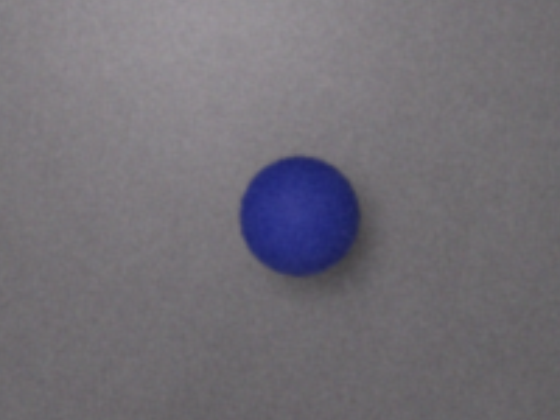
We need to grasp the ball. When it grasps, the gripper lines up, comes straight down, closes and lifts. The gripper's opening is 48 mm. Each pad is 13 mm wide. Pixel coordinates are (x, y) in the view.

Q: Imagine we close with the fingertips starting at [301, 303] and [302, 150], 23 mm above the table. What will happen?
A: It's held firmly, and lifts cleanly.
